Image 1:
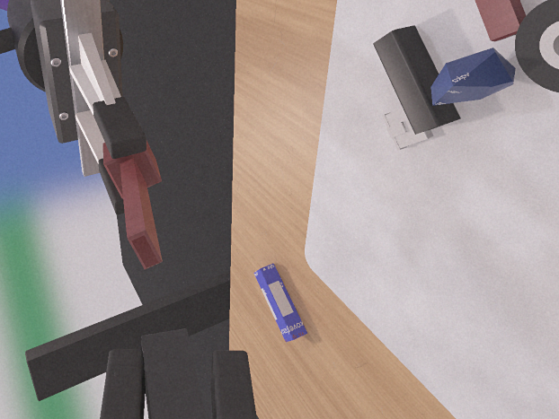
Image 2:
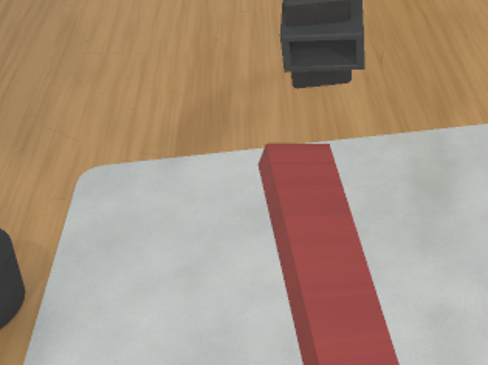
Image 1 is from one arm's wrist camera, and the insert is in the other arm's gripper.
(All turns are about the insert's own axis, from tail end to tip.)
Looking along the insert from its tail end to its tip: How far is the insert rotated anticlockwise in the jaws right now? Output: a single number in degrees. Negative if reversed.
-22

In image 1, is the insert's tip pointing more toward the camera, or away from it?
Toward

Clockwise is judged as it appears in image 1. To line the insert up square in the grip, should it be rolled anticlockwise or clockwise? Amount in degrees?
Clockwise, 22°

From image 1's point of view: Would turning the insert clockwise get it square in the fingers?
Yes

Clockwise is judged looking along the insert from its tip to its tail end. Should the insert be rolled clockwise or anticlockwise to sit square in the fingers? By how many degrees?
Clockwise, 22°
